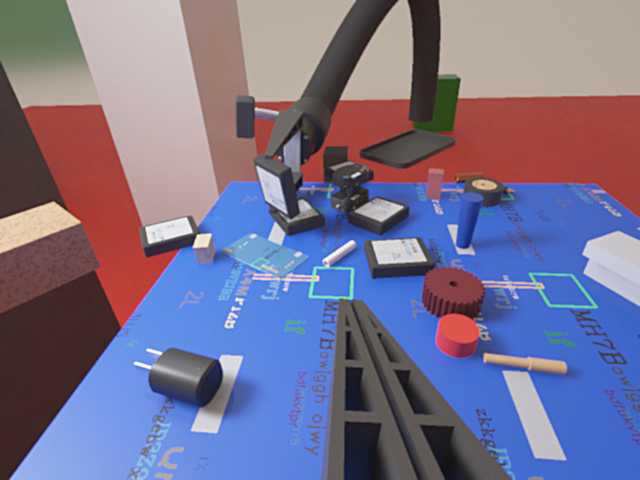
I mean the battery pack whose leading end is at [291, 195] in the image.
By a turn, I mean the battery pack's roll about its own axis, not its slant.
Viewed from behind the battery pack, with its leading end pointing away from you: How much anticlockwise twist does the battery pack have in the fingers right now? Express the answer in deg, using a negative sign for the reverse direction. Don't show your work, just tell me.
-12
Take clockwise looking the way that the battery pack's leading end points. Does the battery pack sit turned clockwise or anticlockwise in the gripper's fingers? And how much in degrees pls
12° clockwise
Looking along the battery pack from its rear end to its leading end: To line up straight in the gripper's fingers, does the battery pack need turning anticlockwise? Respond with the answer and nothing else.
yes
